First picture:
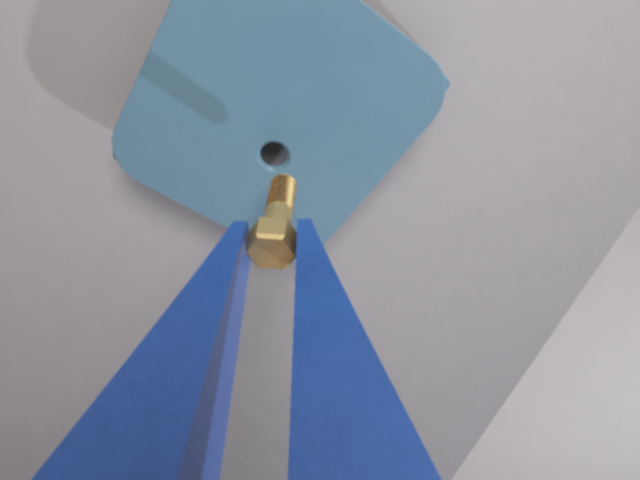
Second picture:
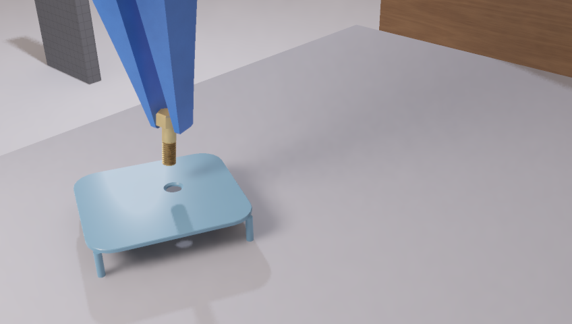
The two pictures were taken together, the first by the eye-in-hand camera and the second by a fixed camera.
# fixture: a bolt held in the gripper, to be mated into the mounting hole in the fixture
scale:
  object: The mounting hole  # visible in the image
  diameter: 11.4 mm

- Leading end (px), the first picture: [283, 183]
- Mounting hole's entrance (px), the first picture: [273, 156]
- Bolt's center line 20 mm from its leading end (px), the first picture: [277, 217]
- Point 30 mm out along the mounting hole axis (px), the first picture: [265, 195]
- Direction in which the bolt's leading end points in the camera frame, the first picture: [0.06, -0.67, 0.74]
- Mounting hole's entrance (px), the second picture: [173, 187]
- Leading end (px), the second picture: [169, 163]
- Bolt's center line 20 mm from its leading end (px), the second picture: [169, 137]
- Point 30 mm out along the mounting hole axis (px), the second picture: [169, 149]
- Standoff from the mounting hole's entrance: 16 mm
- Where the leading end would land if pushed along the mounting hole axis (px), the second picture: [171, 183]
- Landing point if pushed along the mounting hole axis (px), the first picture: [286, 163]
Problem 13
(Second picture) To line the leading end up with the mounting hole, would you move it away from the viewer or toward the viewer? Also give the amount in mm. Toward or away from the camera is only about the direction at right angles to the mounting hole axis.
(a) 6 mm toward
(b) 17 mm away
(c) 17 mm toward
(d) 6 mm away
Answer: a
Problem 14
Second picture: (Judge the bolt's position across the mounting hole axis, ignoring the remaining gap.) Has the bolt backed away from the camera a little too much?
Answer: Yes
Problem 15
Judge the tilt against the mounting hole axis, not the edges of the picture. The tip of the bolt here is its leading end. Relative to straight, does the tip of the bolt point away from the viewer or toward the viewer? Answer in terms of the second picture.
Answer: toward
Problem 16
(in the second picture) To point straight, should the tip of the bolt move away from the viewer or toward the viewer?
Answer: away
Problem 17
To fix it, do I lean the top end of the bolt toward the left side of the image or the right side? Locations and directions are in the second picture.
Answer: Left side
